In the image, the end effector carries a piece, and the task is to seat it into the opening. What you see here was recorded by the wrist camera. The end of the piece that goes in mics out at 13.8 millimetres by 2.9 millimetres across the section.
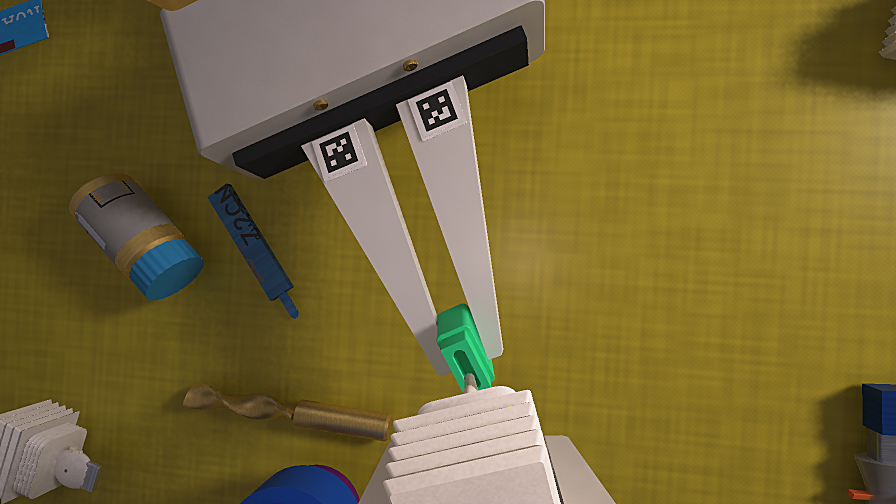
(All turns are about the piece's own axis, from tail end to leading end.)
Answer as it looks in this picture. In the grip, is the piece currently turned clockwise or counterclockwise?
counterclockwise
